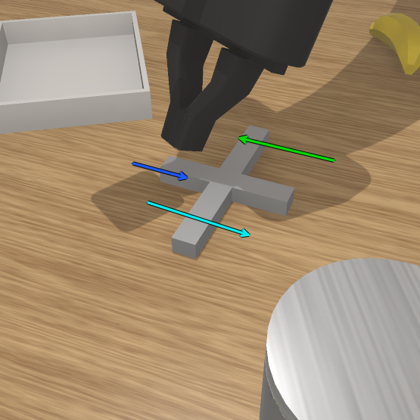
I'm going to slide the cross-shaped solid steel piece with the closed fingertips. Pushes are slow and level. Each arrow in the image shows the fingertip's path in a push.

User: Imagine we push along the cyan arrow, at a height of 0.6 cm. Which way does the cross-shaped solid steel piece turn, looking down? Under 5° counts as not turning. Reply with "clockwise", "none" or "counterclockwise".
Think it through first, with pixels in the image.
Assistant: The push goes from (148, 202) to (248, 234).
In the image, it goes mostly right.
The center of mass is at (225, 184).
The push's line passes below the center of mass.
Pushing right, below the center of mass, turns it counterclockwise.
Answer: counterclockwise
